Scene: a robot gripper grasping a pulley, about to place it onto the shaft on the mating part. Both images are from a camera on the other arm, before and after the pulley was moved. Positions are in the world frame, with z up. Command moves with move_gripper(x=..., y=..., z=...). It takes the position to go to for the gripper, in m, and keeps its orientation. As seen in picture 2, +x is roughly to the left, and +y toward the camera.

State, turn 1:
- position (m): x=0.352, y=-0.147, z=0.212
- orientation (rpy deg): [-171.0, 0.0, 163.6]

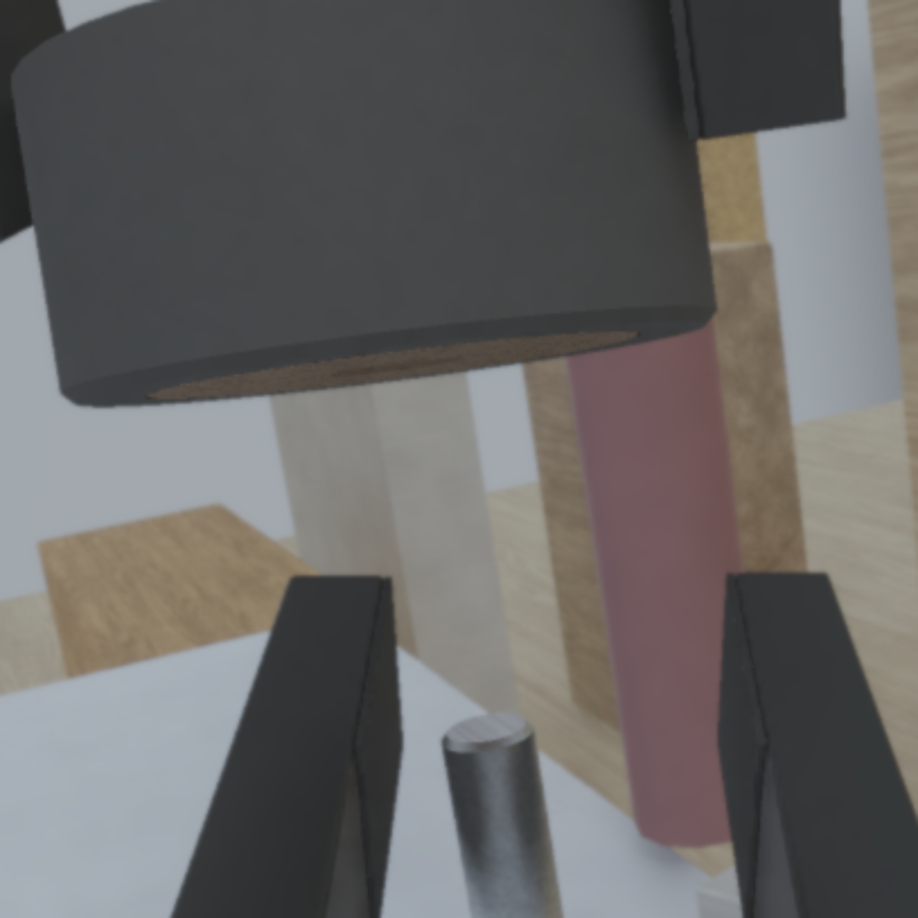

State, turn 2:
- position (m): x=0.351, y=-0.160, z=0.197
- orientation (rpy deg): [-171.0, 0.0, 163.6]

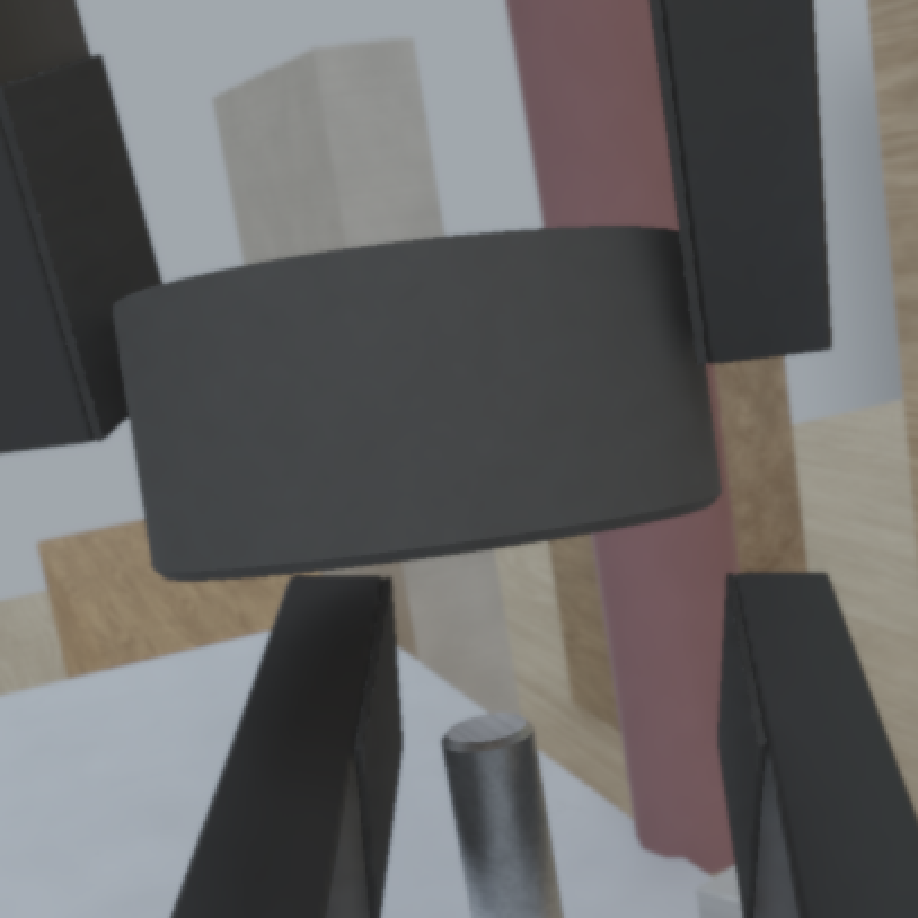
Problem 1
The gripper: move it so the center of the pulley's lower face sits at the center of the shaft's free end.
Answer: move_gripper(x=0.350, y=-0.158, z=0.182)

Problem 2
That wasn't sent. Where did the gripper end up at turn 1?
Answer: x=0.352, y=-0.147, z=0.212

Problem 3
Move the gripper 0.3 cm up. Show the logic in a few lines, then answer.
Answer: Now at x=0.351, y=-0.160, z=0.197
Move by x=0.000, y=0.000, z=0.003
x: 0.351 + 0.000 = 0.351
y: -0.160 + 0.000 = -0.160
z: 0.197 + 0.003 = 0.200
So: move_gripper(x=0.351, y=-0.160, z=0.200)
